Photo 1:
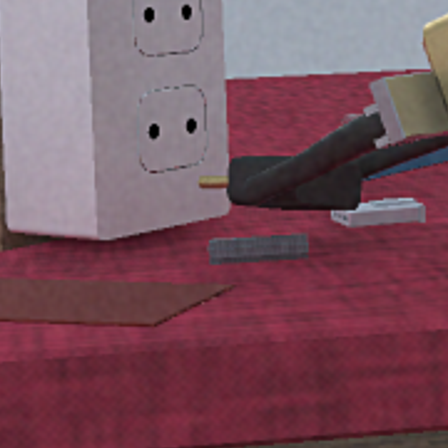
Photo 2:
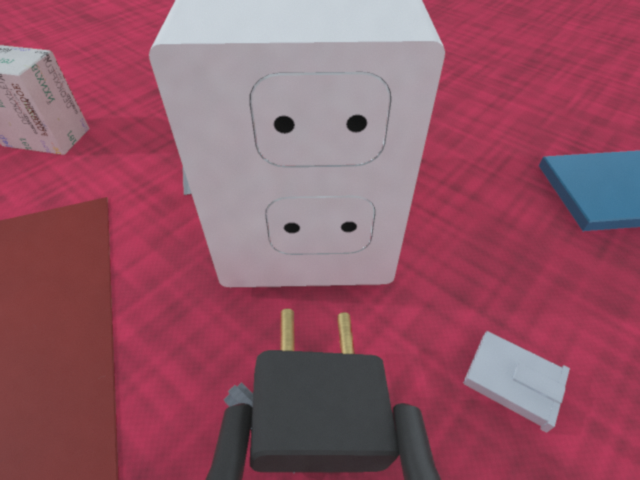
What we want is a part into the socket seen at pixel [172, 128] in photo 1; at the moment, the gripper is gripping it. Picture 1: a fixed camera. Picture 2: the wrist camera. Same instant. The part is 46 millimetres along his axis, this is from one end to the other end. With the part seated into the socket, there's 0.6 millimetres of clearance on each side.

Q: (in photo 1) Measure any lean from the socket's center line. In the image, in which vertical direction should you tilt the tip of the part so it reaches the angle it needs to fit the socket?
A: Up

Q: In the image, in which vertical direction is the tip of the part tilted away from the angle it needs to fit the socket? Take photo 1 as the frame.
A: Down

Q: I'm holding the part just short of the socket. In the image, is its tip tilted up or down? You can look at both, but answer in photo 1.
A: Down

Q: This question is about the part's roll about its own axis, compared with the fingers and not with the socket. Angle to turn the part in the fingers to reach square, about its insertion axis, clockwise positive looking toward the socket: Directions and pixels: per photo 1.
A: -11°

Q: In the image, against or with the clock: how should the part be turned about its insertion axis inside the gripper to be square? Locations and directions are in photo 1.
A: against the clock

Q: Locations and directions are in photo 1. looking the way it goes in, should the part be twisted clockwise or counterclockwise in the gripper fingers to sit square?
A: counterclockwise

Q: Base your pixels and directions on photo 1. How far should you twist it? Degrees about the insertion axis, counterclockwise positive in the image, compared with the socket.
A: +12

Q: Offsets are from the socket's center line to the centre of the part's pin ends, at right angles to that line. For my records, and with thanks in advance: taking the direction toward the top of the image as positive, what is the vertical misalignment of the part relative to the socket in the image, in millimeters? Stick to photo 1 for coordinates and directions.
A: -18.2 mm

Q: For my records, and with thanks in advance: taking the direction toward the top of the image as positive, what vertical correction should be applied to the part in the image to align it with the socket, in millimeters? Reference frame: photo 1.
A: +18.2 mm

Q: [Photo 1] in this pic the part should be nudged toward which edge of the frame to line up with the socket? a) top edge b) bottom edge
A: a
